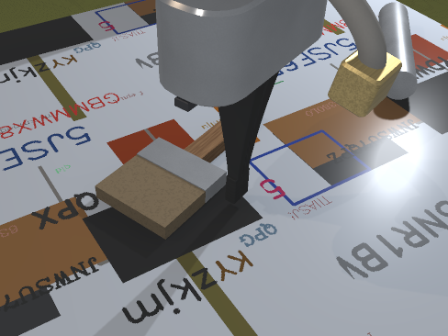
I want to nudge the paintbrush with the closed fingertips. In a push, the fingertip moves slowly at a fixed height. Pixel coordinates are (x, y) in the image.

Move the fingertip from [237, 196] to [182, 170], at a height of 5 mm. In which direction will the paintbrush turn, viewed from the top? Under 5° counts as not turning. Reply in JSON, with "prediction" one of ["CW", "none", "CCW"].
{"prediction": "none"}
